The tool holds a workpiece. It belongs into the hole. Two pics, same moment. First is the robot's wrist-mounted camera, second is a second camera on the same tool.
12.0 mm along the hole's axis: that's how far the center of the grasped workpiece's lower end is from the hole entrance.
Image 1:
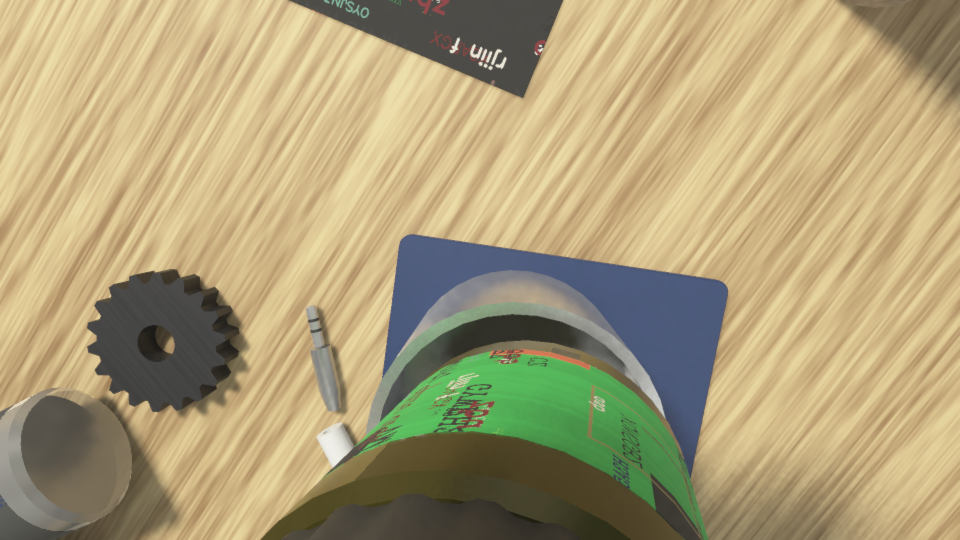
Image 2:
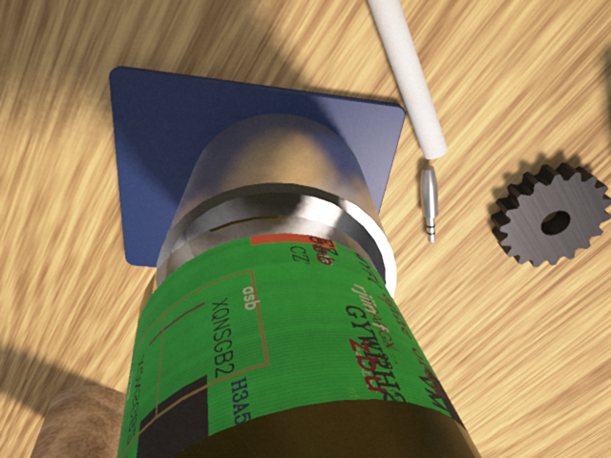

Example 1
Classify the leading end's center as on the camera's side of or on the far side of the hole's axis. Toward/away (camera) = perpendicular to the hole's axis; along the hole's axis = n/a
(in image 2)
camera's side
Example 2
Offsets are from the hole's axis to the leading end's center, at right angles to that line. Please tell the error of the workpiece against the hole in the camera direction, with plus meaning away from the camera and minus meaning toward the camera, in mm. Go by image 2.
-2 mm
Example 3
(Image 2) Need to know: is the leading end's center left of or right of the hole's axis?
left
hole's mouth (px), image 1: (515, 451)
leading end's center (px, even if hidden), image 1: (531, 485)
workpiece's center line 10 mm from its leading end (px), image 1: (524, 509)
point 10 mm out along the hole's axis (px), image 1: (516, 471)
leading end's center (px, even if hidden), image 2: (265, 312)
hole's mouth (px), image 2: (277, 289)
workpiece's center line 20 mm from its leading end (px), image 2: (276, 373)
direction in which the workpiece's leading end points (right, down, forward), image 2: [-0.21, -0.53, 0.82]
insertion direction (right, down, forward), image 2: [-0.05, -0.53, 0.85]
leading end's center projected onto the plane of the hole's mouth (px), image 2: (266, 284)
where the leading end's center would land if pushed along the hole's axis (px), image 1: (529, 460)
